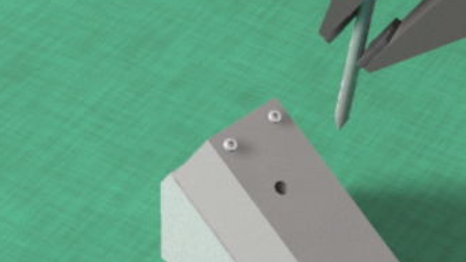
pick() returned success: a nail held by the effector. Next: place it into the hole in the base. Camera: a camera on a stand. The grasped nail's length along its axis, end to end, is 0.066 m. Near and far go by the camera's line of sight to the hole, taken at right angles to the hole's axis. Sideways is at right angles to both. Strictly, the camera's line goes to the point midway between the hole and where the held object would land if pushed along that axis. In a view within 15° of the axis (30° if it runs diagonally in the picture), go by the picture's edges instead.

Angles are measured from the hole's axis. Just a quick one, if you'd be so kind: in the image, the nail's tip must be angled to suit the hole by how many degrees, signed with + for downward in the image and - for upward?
-21°
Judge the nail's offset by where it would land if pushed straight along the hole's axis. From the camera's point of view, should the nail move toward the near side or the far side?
Toward the near side.
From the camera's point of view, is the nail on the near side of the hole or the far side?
The far side.
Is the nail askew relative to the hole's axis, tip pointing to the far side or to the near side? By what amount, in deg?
far side, 5 degrees
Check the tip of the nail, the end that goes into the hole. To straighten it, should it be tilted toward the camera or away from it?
Toward the camera
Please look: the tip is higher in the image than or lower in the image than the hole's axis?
higher
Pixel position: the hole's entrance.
(281, 187)
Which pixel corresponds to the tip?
(339, 129)
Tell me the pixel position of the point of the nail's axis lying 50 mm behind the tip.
(362, 22)
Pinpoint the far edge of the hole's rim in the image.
(285, 183)
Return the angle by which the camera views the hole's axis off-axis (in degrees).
34 degrees
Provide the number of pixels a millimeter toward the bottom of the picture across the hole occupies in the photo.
3.1
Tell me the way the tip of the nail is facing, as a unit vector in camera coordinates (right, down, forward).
[-0.08, 0.58, 0.81]
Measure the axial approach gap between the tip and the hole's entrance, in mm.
34.3 mm
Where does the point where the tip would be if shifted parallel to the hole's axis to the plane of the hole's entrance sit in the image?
(291, 171)
